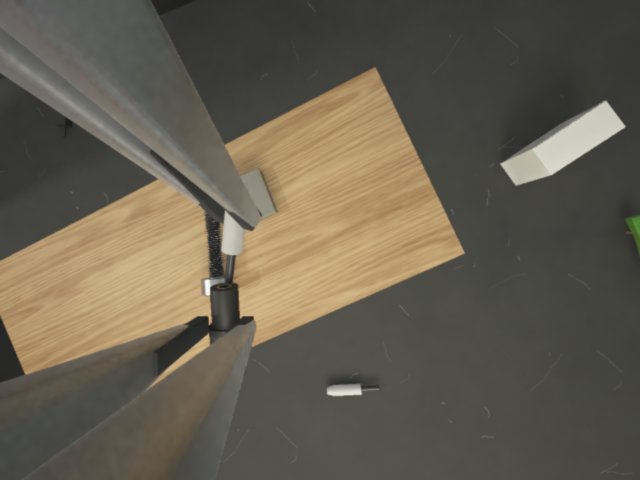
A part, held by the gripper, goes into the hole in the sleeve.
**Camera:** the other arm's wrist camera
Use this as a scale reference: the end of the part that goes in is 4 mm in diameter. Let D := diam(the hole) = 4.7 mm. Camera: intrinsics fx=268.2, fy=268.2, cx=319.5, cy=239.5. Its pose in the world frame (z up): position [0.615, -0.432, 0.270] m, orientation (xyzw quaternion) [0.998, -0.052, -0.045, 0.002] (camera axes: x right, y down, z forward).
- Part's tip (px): [228, 282]
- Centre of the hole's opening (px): [224, 286]
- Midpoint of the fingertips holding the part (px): [239, 218]
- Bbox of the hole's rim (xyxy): [218, 285, 229, 288]
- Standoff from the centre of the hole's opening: 1.5 mm
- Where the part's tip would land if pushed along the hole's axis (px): [228, 284]
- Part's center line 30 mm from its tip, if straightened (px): [225, 221]
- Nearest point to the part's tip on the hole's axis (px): [223, 283]

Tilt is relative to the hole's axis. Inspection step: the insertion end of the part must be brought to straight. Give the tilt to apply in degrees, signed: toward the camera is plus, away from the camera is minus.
18.1°

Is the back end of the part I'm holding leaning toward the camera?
Yes.

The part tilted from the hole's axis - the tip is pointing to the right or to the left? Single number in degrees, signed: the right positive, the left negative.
-7.2

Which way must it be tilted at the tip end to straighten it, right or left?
right

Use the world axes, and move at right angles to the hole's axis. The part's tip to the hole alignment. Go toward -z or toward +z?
+z

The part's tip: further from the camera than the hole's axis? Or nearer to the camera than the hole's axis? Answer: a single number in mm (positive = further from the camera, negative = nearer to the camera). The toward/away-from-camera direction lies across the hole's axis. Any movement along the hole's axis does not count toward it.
1.9

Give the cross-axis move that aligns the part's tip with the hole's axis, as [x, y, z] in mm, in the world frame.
[-1.2, -0.2, 2.6]

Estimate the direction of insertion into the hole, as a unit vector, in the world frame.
[-0.12, -0.98, -0.15]

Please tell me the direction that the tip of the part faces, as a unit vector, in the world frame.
[-0.35, -0.86, -0.36]
